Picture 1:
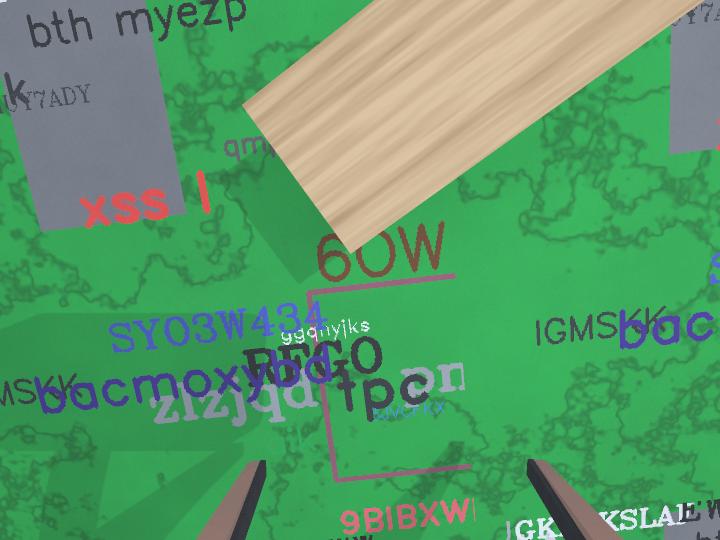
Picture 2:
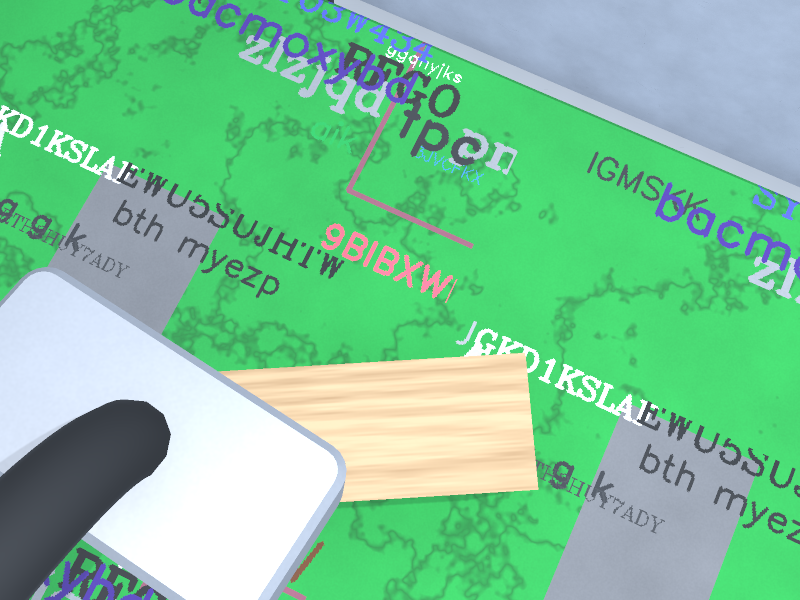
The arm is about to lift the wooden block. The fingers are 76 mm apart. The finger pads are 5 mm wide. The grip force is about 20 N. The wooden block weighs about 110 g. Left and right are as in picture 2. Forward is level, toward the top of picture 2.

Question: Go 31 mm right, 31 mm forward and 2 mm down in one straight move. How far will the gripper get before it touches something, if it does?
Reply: All the way
